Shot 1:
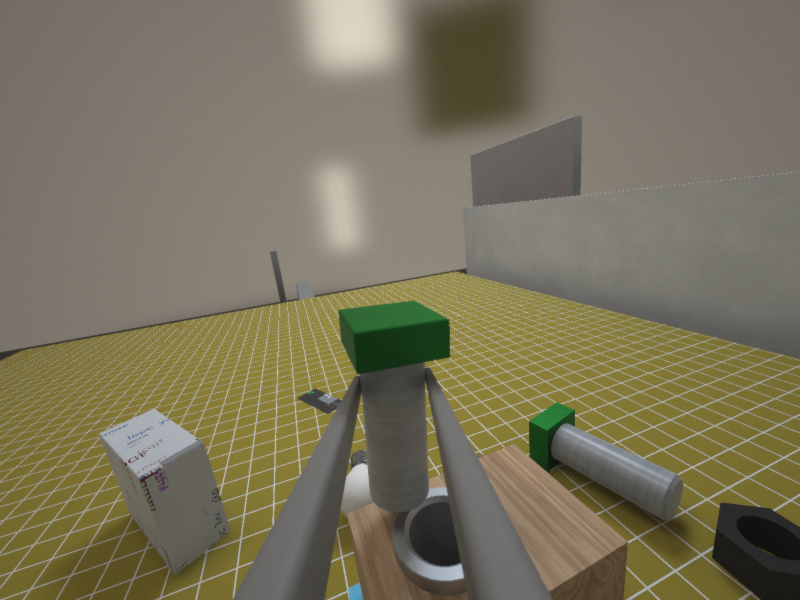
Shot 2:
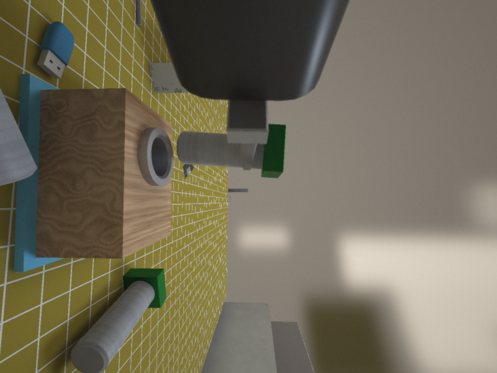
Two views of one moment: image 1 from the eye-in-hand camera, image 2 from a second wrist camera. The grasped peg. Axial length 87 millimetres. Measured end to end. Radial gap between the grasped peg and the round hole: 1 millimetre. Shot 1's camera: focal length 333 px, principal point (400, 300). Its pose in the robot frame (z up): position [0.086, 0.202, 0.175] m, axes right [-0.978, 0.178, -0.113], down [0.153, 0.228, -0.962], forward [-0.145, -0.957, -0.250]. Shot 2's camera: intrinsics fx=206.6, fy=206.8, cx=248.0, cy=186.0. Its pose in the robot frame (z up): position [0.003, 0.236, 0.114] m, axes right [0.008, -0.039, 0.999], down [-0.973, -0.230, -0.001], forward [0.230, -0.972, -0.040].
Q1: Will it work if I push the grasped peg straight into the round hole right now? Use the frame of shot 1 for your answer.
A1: Not yet. Swing the grasped peg's tail end 3.8° left, pivoting on its tip. Move the grasped peg 18 mm right and 15 mm towards the camera. Then push it straight in.
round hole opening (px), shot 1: (442, 527)
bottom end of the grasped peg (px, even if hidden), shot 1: (399, 490)
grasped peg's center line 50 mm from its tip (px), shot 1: (393, 394)
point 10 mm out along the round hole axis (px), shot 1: (440, 509)
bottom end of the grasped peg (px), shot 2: (181, 147)
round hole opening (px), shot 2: (162, 157)
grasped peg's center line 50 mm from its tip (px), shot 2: (238, 151)
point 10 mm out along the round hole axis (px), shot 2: (175, 157)
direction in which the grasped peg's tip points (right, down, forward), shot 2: [-1.00, -0.07, 0.03]
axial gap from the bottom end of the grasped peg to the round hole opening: 8 mm
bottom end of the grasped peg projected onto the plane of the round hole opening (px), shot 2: (172, 147)
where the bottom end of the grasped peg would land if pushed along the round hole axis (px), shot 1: (401, 504)
